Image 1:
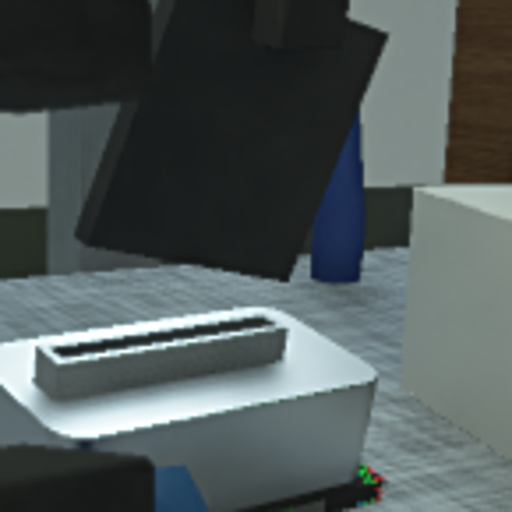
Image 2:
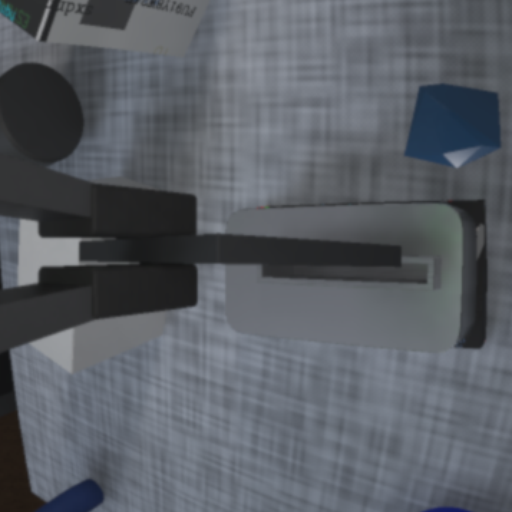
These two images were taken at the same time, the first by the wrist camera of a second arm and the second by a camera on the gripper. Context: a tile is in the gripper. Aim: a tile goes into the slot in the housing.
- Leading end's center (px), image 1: [186, 261]
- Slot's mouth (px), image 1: [168, 336]
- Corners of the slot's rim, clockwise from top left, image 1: [48, 347], [262, 315], [277, 325], [61, 359]
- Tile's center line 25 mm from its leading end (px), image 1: [224, 164]
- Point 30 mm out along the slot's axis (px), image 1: [183, 222]
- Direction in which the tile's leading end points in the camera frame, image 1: [-0.34, 0.91, 0.25]
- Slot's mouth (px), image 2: [339, 271]
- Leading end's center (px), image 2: [316, 256]
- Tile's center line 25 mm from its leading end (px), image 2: [258, 254]
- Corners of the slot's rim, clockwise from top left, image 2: [261, 260], [427, 263], [427, 283], [261, 277]
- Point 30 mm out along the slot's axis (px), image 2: [300, 274]
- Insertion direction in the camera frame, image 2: [0.63, -0.02, 0.78]
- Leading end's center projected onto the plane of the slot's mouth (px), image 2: [343, 255]
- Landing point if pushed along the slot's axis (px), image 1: [174, 345]

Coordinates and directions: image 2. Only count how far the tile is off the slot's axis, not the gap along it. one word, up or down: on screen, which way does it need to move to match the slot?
down

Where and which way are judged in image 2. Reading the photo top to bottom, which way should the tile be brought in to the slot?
Toward the bottom

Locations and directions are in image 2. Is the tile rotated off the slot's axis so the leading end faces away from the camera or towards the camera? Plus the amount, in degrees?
15 degrees towards

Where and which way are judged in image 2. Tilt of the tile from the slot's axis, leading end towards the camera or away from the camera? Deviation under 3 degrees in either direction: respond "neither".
Towards

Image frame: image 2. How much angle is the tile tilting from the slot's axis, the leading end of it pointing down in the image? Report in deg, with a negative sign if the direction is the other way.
3

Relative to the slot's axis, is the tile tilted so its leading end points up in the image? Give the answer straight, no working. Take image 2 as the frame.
No

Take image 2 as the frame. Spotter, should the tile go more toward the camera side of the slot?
No

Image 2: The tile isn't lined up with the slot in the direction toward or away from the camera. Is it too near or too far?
Too near

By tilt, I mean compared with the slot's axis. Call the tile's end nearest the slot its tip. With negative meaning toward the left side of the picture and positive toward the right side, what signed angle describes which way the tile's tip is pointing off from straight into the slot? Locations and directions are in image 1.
-13°
